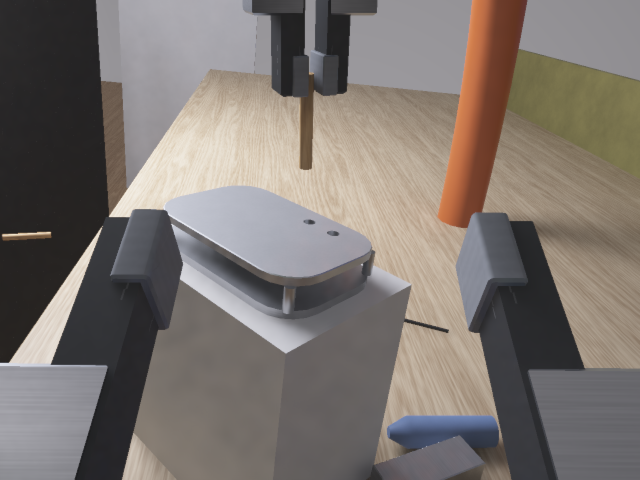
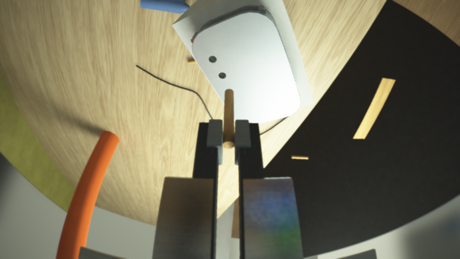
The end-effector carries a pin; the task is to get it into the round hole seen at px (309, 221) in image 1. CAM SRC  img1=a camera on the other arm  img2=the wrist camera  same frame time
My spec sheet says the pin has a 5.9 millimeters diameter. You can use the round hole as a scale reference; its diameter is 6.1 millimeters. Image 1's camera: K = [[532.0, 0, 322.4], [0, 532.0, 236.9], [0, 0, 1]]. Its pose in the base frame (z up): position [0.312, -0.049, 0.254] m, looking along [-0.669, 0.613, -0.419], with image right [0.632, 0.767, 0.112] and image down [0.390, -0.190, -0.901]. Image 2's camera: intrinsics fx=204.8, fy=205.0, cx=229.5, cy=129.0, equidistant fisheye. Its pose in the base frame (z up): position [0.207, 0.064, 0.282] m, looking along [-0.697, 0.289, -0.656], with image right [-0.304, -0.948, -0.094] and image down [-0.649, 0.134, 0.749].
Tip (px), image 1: x=305, y=167
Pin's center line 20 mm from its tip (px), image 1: x=306, y=124
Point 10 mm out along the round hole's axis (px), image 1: x=311, y=203
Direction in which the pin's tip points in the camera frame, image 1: [-0.03, 0.89, 0.45]
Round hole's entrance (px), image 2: x=222, y=75
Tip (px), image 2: x=229, y=92
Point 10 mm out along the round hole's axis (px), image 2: x=220, y=83
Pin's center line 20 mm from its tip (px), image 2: x=228, y=114
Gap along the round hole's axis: 31.0 mm
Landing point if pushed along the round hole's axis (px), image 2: x=233, y=67
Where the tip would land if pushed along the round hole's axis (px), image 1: x=299, y=229

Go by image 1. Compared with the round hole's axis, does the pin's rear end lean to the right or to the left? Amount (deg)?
4.7° left

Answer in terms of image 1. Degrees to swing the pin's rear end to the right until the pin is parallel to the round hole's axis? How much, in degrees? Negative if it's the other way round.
4.7

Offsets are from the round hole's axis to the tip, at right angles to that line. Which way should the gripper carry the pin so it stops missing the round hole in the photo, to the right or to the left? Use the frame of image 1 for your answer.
It should carry it to the right.

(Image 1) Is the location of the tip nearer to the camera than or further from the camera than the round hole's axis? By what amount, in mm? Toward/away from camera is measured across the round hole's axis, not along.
10.8 mm nearer
